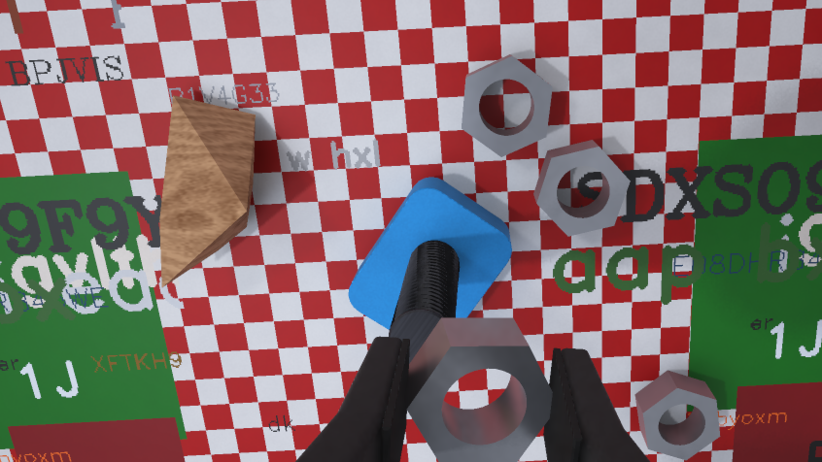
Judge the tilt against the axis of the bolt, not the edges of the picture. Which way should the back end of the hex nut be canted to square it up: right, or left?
It should be canted left.

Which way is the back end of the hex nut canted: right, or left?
It's canted right.

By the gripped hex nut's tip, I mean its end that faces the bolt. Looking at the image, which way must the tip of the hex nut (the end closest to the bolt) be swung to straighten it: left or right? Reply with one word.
right

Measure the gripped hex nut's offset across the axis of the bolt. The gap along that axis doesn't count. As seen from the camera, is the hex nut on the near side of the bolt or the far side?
near

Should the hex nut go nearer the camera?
No

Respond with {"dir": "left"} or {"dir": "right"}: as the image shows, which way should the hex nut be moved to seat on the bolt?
{"dir": "left"}
